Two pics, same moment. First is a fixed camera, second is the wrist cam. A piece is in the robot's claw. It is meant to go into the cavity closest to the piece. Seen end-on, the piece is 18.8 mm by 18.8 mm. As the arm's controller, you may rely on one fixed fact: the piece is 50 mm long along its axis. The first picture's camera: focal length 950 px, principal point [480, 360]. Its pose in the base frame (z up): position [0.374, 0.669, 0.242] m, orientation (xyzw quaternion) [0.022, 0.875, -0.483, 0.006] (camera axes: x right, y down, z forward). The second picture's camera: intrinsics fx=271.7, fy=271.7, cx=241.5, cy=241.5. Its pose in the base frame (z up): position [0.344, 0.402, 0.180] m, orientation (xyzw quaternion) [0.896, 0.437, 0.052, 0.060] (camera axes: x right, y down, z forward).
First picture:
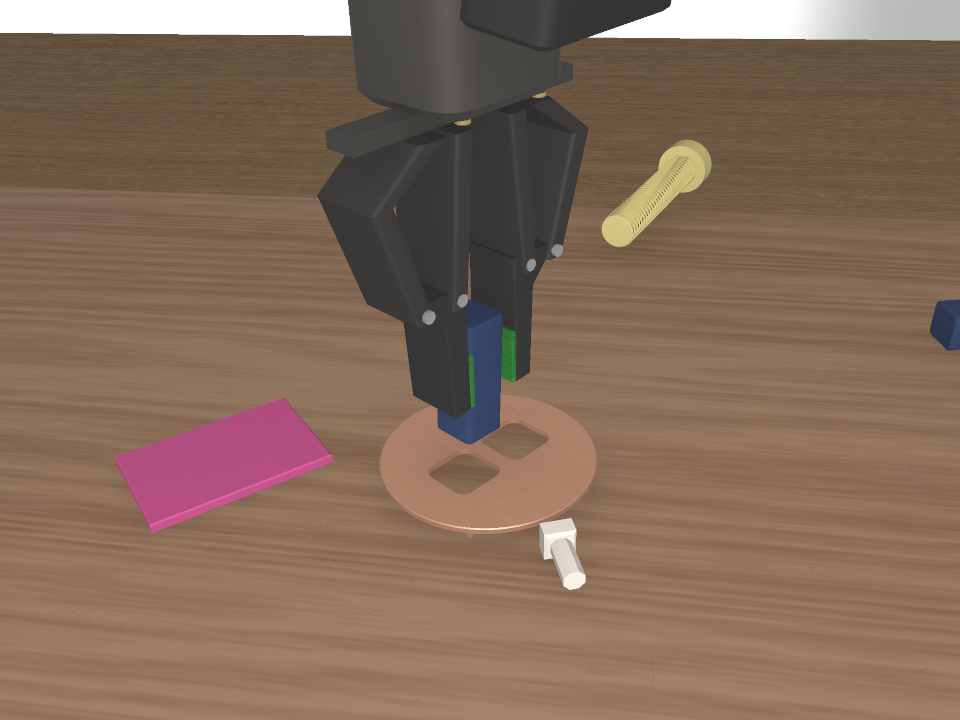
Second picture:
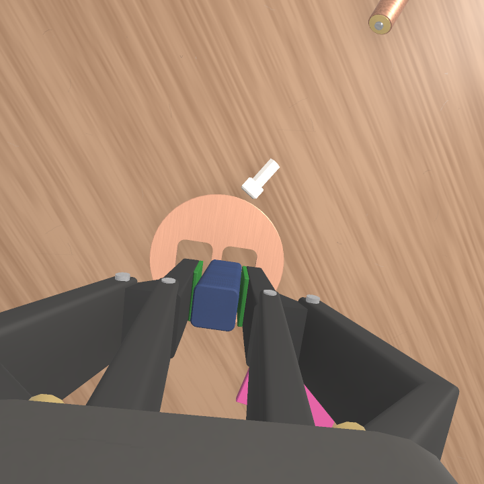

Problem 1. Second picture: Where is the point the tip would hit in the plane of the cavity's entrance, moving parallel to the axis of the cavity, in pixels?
[225, 270]
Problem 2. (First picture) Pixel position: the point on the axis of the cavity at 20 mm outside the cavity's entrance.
[461, 429]
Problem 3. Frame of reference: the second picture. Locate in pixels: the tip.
[224, 276]
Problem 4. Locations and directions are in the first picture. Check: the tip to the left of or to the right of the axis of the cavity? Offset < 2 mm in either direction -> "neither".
Right
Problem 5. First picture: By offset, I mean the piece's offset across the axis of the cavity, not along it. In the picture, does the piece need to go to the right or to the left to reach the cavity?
It needs to go to the left.
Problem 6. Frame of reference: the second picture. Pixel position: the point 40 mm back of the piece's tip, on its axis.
[216, 300]
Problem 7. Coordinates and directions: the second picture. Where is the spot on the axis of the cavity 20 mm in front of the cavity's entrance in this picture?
[239, 273]
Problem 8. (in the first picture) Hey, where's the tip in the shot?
[468, 427]
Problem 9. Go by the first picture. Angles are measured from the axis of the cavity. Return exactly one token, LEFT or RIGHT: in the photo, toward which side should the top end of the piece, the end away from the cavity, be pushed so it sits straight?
LEFT
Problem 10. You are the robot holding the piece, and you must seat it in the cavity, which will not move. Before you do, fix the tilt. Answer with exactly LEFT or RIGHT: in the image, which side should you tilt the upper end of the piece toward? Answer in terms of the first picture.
LEFT
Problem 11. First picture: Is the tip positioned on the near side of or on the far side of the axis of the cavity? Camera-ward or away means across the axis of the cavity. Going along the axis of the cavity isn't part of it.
Far side
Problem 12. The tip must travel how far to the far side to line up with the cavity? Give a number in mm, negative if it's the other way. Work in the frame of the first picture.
-9
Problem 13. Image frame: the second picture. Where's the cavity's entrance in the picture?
[238, 264]
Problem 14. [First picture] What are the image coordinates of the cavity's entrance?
[464, 471]
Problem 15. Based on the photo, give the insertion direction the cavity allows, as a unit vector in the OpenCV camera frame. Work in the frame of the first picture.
[0.03, 0.85, 0.53]
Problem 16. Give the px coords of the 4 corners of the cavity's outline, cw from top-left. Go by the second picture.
[223, 245], [258, 250], [252, 283], [218, 279]
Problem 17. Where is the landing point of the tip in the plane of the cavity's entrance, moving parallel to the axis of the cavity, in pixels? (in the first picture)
[470, 456]
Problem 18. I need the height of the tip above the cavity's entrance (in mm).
14 mm
